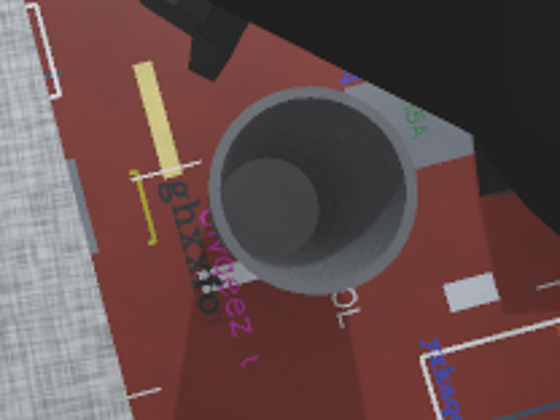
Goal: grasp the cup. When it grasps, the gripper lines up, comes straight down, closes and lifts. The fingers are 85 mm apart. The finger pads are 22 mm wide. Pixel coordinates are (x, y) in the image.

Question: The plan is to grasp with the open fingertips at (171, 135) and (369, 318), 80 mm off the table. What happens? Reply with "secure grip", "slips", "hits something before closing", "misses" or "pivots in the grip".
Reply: secure grip
